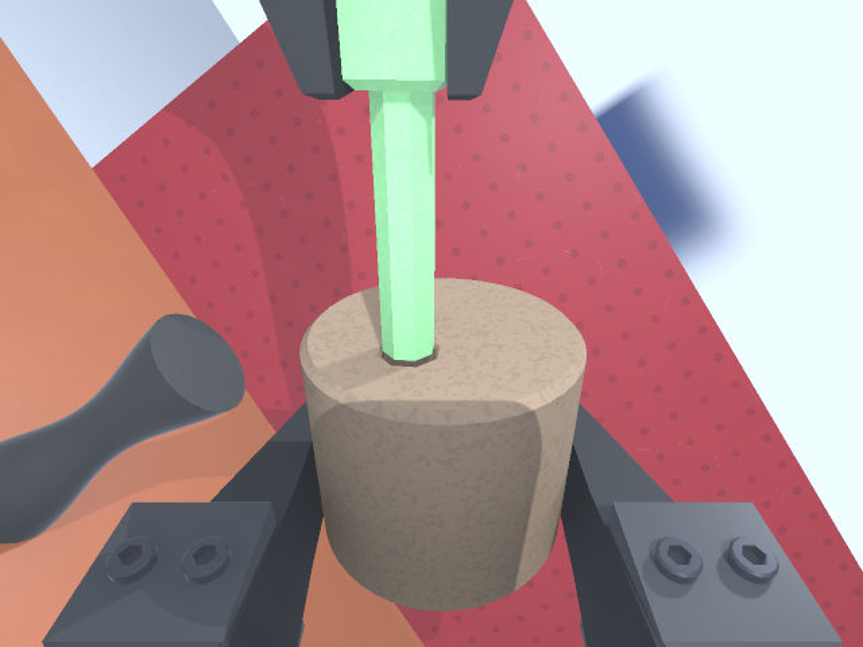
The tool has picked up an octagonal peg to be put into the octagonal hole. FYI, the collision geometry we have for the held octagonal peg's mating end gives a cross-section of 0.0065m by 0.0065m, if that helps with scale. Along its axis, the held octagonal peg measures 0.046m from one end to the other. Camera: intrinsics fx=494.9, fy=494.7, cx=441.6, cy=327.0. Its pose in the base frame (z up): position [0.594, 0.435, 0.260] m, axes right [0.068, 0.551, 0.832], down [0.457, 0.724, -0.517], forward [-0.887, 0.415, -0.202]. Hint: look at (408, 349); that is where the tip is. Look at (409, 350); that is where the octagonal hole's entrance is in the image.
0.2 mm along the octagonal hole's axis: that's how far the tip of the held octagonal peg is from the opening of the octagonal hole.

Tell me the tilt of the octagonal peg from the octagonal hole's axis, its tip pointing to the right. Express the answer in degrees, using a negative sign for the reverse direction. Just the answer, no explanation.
0

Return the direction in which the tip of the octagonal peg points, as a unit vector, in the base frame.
[-0.01, 0.83, -0.56]

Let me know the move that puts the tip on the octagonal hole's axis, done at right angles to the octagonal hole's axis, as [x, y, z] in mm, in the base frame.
[-0.1, 0.0, 0.0]

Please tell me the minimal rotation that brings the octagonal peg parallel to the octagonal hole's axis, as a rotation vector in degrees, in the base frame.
[0, 0, 0]

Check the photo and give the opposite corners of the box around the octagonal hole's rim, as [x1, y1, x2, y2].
[381, 337, 436, 365]

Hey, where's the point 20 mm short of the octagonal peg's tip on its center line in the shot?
(405, 200)

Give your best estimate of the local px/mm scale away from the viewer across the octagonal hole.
3.8

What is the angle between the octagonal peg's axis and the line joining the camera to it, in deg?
59

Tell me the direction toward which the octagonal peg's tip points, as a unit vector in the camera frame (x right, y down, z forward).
[-0.01, 0.88, 0.47]

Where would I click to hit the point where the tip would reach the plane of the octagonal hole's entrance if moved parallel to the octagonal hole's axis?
(408, 351)
